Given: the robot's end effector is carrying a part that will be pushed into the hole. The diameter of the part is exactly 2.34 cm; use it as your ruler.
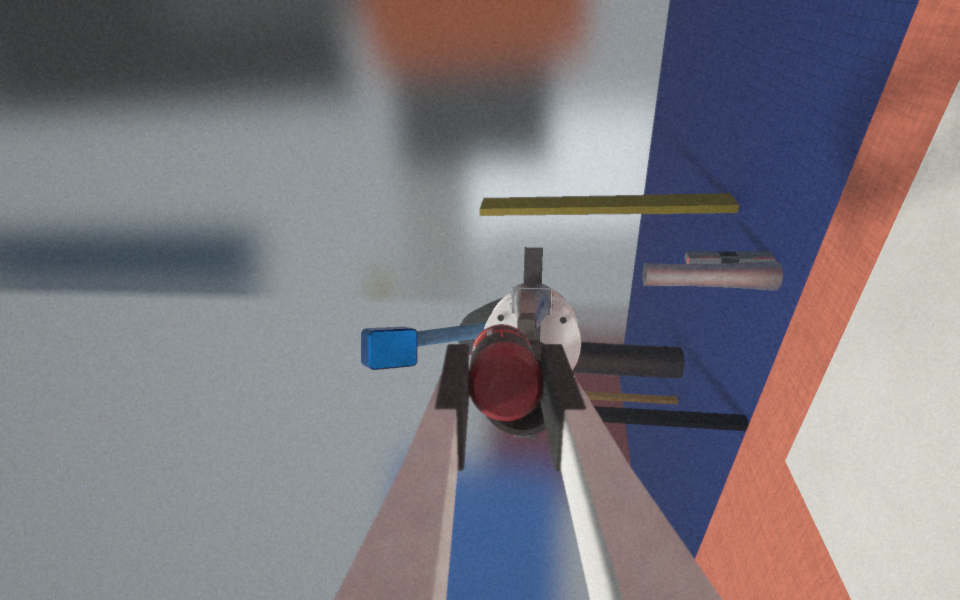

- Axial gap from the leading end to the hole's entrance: 6.0 mm
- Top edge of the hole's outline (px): [521, 355]
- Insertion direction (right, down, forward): [0.14, -0.06, 0.99]
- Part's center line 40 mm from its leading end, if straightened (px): [489, 374]
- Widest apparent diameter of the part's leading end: 48 px
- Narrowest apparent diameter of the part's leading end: 47 px
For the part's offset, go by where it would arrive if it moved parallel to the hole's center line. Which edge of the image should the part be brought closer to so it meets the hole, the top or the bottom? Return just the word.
bottom
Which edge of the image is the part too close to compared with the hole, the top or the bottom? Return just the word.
top
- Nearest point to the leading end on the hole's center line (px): [520, 397]
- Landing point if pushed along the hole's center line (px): [502, 349]
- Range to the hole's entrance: 19.2 cm
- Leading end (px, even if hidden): [501, 351]
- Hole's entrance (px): [521, 393]
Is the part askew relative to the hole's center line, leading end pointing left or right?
Left
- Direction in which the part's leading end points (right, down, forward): [0.02, -0.11, 0.99]
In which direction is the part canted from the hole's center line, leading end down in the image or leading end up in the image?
Up
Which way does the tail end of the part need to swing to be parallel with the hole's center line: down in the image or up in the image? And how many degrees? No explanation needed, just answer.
Up, 3°
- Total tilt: 8°
